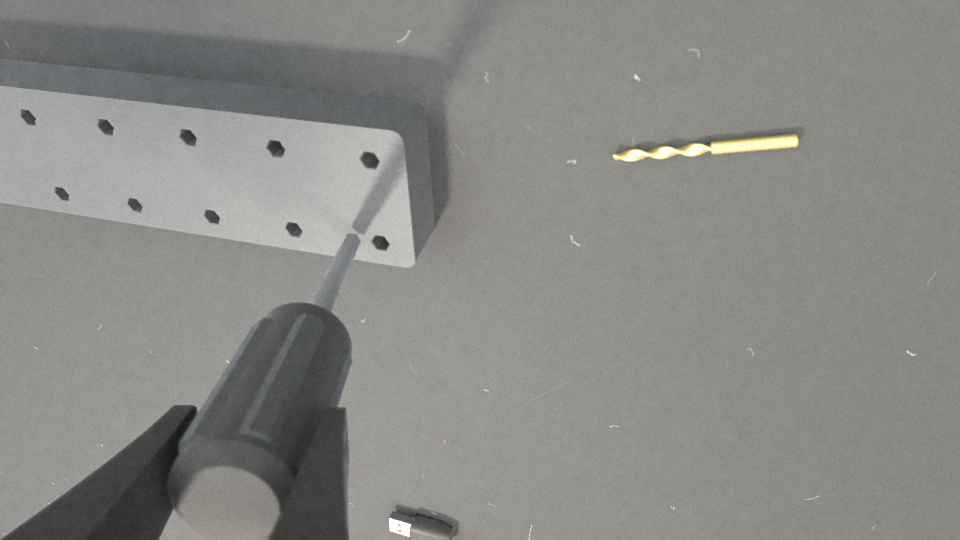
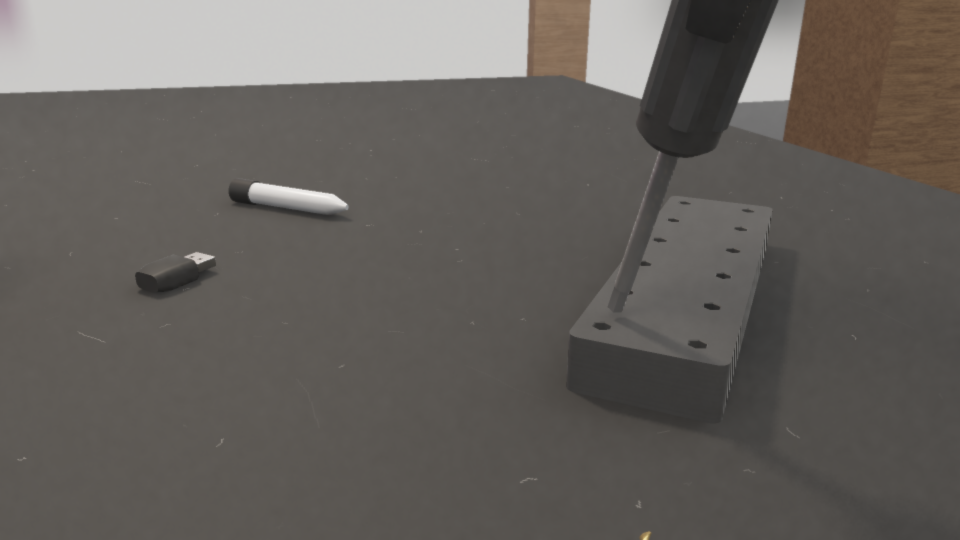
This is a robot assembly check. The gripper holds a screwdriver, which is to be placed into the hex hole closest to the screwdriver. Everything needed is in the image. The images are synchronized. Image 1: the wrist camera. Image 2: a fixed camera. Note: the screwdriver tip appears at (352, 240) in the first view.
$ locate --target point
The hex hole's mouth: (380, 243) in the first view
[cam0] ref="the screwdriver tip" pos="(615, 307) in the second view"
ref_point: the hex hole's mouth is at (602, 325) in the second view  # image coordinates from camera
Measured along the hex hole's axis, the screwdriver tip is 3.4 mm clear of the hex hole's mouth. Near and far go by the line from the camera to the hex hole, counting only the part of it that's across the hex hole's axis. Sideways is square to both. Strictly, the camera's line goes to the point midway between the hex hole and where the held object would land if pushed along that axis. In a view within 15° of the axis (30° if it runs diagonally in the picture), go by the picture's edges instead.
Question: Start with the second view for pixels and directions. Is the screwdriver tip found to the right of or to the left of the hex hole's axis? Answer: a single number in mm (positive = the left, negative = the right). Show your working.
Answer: Tip at (615, 307), hex hole at (602, 325)
Gap along the axis ≈ 3.4 mm
Pushed straight in, it lands at (614, 317)
Its miss has a component of 11.6 px to the right
Scale that way ≈ 3.04 px/mm
Offset = 11.6 / 3.04 = 3.8 mm
Answer: -3.8
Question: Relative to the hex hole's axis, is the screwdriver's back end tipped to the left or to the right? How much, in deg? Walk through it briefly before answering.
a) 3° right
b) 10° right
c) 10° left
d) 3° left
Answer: Tip at (615, 307)
50 mm back along its center line: (657, 187)
If it were straight, that would be at (627, 161)
The difference has a component of 30.5 px to the right
At about 3.38 px/mm, that's 30.5 / 3.38 = 9.0 mm
Its back end leans asin(9.0 / 50) = 10° that way, so its tip points to the left
Answer: b
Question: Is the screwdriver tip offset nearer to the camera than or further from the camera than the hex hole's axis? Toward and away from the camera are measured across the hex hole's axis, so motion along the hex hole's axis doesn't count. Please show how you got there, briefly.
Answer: The second view: tip at (615, 307), hex hole at (602, 325)
The first view: tip at (352, 240), hex hole at (380, 243)
Let g be the gap along the axis, d the offset away from the second view's camera, and s the offset to the right in the second view
s ≈ 3.8 mm
In the second view it looks 6.3 mm out along the axis: 0.9 g + 0.43 d = 6.3
In the first view it looks -8.0 mm across the axis (right is positive): -0.71 d - 0.71 s = -8.0
Solving: g = 3.4 mm, d = 7.5 mm
Answer: Further
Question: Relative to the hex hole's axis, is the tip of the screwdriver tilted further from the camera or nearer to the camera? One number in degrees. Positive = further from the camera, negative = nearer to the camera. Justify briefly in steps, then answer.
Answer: If it were straight, the screwdriver would be seen about 66° from end-on
It's seen about 48° from end-on
Its back end leans 66 - 48 = 18° nearer to the camera, so its tip points further from the camera
Answer: 18
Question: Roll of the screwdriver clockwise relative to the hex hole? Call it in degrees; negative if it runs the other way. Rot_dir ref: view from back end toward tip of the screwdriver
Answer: 0
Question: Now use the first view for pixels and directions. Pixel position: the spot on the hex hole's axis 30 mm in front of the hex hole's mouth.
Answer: (342, 300)
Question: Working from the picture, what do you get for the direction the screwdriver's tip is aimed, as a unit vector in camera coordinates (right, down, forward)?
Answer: [0.01, -0.40, 0.92]
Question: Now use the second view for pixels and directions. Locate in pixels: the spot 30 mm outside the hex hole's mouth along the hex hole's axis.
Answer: (609, 239)
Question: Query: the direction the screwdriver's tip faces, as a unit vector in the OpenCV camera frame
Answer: [-0.13, 0.74, 0.66]
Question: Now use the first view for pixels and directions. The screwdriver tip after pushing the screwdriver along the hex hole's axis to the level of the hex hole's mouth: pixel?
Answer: (356, 234)
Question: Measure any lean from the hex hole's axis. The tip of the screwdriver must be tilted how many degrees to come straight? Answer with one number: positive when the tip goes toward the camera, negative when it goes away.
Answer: +21°
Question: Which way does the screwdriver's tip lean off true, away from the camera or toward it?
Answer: Away
